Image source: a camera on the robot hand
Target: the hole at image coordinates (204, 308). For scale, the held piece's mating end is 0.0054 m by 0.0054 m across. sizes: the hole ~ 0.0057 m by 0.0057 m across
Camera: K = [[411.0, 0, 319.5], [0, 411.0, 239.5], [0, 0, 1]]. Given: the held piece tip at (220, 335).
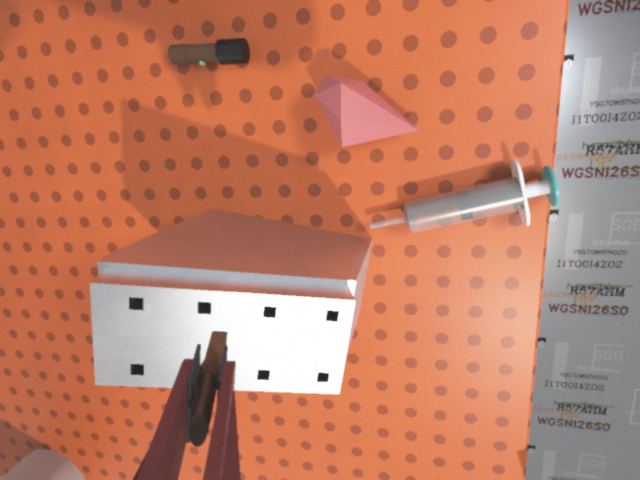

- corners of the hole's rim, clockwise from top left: (197, 301), (211, 302), (211, 314), (197, 313)
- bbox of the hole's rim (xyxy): [197, 301, 211, 314]
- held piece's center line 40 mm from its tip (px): (201, 417)
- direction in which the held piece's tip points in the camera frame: [-0.10, -0.32, 0.94]
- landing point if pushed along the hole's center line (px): (229, 297)

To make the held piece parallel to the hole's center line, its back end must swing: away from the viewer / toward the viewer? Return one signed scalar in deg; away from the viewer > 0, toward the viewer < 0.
0

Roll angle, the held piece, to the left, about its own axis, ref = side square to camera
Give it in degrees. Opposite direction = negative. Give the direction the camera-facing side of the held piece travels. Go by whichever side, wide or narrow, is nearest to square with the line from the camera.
8

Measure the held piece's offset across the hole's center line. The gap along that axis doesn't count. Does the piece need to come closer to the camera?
No.

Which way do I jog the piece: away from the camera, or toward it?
away

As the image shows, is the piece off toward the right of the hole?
Yes
